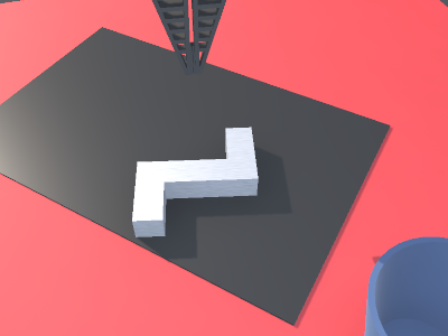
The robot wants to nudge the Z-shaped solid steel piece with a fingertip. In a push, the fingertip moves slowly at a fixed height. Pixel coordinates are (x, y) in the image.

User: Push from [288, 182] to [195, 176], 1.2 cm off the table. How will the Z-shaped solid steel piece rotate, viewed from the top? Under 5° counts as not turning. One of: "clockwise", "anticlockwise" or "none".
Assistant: none
